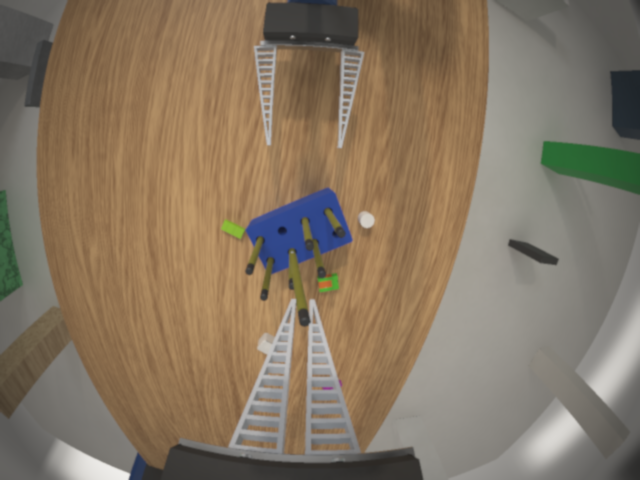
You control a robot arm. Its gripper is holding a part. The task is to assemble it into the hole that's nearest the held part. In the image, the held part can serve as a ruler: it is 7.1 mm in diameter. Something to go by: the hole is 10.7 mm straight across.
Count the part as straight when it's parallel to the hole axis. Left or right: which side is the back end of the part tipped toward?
Right
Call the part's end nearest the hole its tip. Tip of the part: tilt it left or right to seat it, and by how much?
Right by 4°
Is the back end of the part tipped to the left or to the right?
right
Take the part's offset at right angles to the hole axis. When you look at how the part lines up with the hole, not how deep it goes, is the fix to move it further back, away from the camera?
No
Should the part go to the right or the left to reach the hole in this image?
The left
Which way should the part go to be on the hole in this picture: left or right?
left
